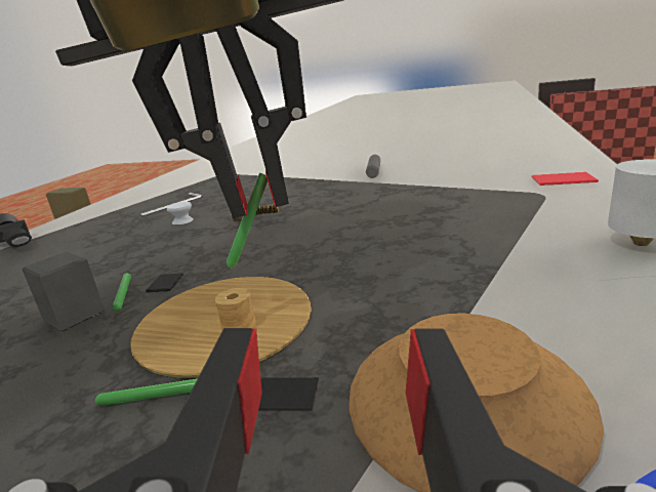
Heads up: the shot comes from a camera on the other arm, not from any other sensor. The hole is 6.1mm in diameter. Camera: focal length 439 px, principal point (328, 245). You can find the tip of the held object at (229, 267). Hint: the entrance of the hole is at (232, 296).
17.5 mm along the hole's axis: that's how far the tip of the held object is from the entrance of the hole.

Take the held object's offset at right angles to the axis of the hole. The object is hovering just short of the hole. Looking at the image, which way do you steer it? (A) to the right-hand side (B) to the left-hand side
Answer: B

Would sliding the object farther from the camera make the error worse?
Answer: No

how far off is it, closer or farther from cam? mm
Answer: closer, 3 mm

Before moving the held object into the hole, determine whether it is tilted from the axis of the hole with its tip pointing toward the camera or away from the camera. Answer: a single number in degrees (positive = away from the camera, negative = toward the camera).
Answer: -10.2

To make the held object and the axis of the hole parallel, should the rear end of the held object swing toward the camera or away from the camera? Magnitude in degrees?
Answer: toward, 10.2°

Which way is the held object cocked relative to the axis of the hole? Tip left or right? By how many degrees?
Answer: left, 31.4°

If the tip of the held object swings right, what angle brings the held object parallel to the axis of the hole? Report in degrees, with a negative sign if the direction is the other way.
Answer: 31.4

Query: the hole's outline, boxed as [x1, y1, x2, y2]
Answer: [226, 293, 238, 299]

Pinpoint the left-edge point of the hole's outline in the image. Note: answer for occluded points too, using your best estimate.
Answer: (226, 297)

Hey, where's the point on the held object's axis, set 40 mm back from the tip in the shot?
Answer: (257, 192)

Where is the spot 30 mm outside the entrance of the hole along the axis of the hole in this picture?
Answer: (220, 243)

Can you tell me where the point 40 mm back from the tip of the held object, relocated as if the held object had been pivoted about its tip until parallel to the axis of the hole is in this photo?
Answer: (213, 189)

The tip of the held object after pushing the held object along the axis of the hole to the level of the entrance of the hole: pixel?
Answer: (236, 297)
